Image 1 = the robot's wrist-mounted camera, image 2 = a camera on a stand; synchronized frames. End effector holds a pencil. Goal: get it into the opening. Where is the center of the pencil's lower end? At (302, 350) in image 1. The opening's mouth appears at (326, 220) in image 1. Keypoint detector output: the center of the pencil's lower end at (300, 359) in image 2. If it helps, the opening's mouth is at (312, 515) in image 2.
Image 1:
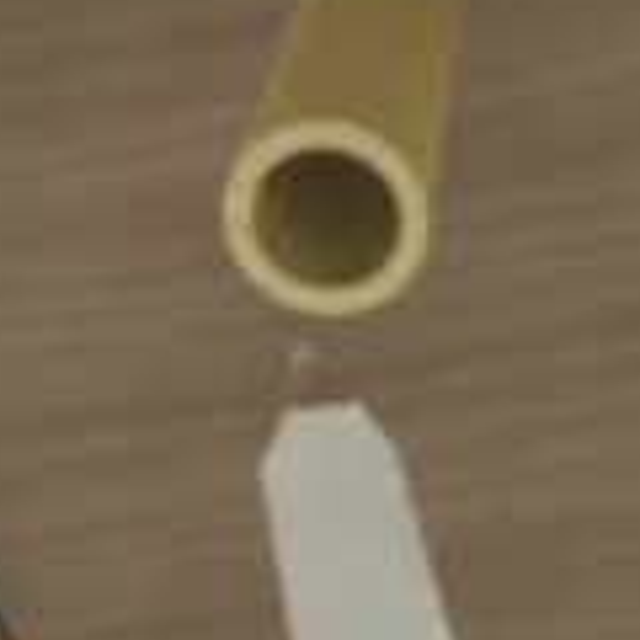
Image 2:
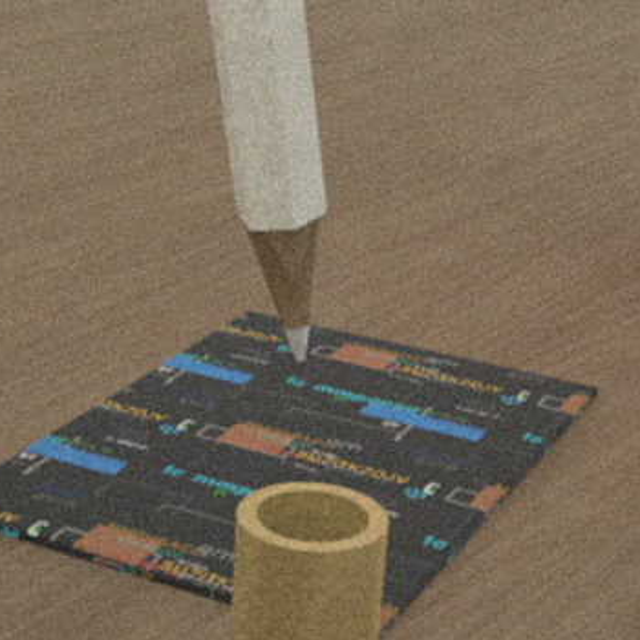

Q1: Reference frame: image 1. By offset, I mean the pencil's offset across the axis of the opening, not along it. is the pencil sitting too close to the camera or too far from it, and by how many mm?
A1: too far from the camera, 4 mm
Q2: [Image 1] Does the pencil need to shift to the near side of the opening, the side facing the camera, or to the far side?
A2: near
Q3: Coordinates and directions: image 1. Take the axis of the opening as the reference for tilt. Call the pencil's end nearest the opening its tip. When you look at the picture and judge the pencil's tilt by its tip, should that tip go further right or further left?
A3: The tip should go further right.
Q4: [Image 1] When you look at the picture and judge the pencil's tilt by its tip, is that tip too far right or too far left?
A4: The tip is too far left.
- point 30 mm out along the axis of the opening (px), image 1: (291, 354)
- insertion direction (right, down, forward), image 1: [-0.02, -0.51, 0.86]
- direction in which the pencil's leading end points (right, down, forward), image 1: [-0.23, -0.53, 0.82]
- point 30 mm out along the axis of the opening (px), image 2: (328, 292)
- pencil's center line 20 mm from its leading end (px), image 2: (281, 211)
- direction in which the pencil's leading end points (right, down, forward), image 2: [0.14, 0.85, 0.51]
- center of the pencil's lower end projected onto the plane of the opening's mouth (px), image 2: (291, 503)
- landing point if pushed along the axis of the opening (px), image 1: (324, 262)
